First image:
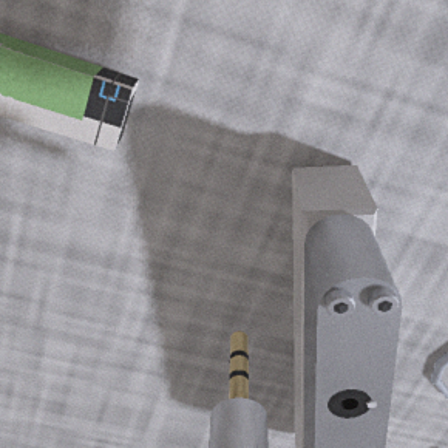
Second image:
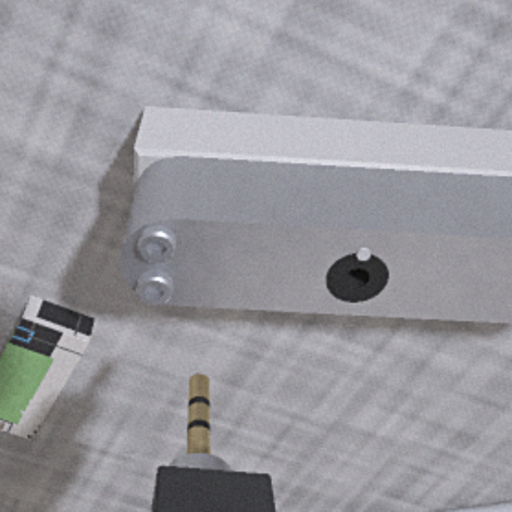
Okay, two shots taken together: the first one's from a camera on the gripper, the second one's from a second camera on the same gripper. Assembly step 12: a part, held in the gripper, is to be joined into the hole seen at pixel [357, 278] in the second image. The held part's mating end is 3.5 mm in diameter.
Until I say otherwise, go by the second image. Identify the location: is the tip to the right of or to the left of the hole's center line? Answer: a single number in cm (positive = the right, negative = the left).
-2.75

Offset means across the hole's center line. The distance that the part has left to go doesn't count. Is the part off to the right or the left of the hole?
It's off to the left.

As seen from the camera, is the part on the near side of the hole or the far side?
far
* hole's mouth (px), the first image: [349, 403]
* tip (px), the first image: [239, 335]
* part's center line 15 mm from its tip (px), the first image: [238, 423]
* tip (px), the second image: [199, 378]
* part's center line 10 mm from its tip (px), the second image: [198, 443]
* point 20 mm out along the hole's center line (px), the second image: [411, 413]
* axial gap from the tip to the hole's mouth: 0.01 cm
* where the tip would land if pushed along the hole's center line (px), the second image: [199, 377]
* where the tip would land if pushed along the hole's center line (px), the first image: [239, 334]
